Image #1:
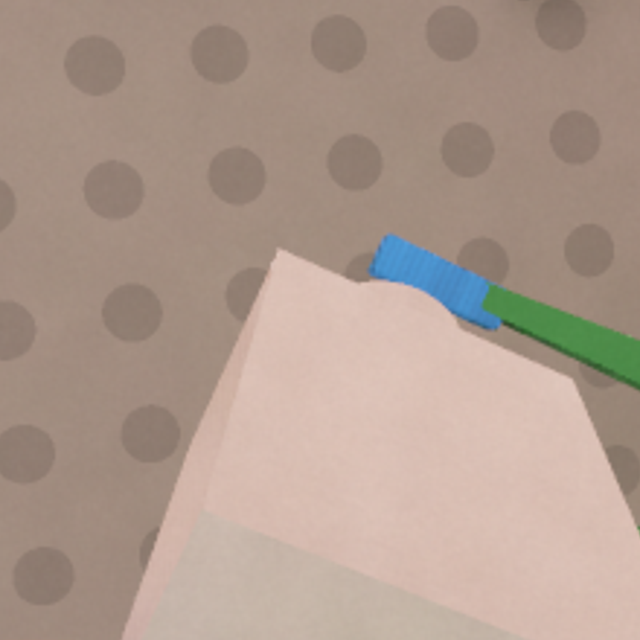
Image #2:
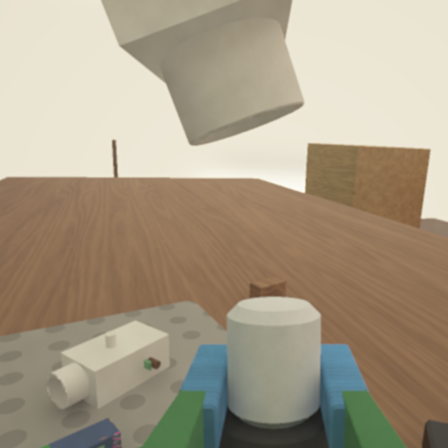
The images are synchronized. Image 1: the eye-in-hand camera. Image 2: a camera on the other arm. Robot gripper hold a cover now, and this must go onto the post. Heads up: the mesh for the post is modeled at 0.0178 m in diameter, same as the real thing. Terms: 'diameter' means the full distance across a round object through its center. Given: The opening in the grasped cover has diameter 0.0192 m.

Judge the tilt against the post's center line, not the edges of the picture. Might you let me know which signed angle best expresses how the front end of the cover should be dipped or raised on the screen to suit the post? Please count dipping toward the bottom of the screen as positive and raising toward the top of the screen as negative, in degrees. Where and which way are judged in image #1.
+22°
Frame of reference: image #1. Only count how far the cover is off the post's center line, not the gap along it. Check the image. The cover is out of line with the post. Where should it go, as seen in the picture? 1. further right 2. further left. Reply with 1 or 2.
1
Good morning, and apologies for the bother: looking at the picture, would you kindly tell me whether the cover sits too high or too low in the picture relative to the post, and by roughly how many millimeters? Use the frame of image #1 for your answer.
Too low, by 4.2 mm
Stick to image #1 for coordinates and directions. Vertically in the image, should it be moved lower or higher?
Higher
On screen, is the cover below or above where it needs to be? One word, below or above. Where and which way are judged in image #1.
below
